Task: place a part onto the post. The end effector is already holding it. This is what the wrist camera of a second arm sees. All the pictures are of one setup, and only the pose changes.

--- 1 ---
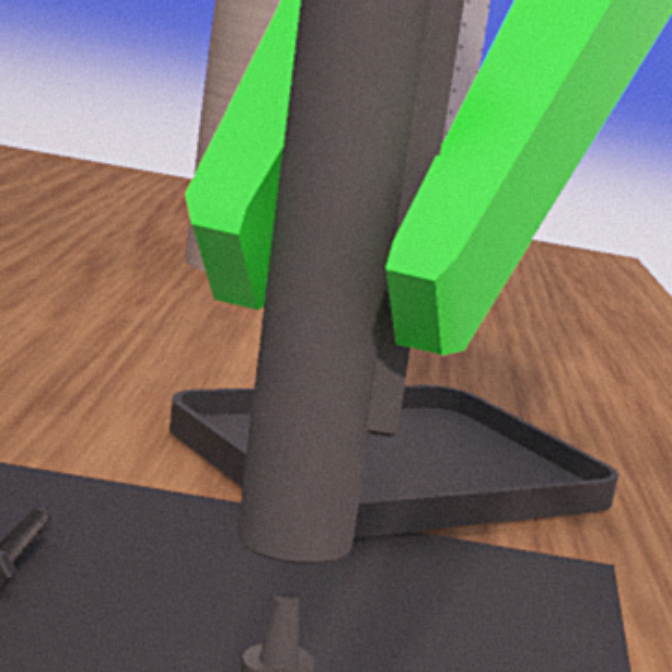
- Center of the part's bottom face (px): (294, 542)
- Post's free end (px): (286, 599)
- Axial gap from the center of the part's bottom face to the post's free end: 5.3 mm

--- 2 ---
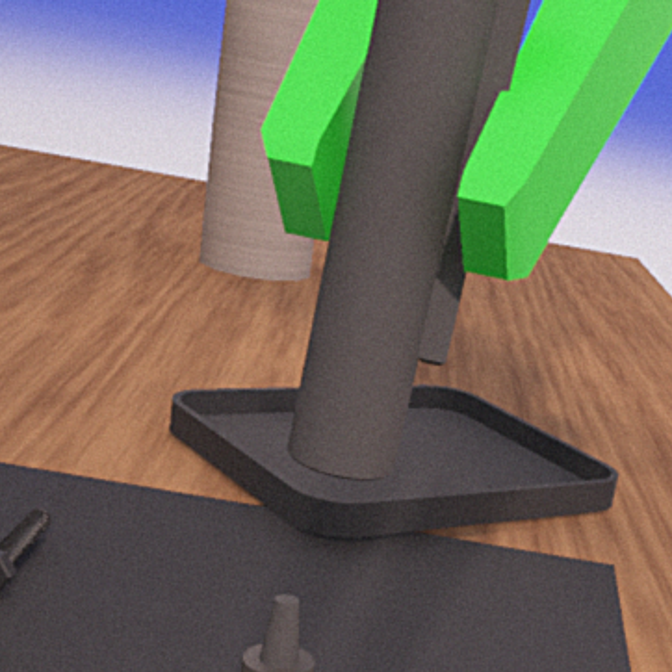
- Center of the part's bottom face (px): (340, 461)
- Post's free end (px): (286, 599)
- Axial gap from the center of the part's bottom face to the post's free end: 10.3 mm
